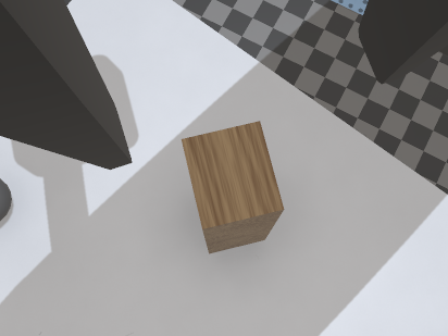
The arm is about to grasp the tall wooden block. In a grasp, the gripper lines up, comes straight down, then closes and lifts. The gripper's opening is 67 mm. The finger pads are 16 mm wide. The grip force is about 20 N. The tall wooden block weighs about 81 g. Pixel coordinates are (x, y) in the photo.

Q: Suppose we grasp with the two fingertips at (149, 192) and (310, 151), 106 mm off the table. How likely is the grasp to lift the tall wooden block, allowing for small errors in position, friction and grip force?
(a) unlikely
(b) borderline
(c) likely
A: b
